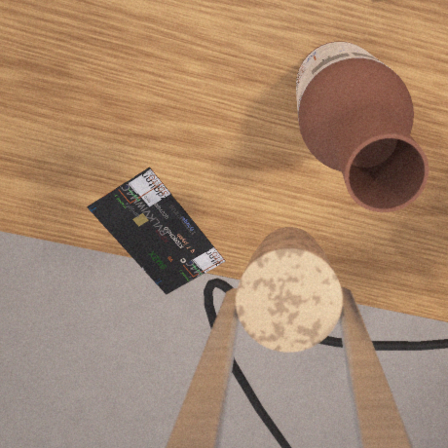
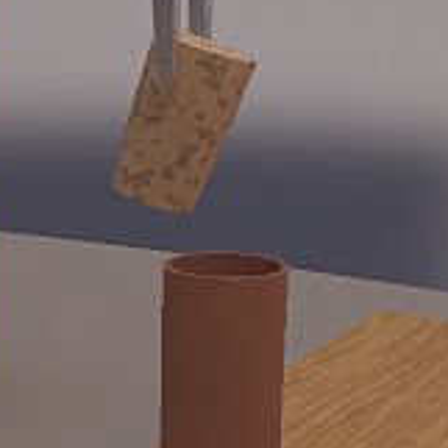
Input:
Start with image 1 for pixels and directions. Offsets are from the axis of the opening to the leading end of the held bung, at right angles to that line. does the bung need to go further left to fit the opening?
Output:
no

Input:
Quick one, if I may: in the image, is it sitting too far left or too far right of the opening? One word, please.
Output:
left

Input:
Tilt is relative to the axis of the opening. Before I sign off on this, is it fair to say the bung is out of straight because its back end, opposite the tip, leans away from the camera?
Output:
No

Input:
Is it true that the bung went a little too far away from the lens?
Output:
Yes

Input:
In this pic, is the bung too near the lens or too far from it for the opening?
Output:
Too far

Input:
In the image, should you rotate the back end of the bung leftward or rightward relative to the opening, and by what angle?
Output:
Leftward, 4°

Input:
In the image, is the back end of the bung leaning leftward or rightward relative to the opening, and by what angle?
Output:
Rightward, 4°

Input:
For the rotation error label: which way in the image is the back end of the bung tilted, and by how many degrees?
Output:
Right, 4°
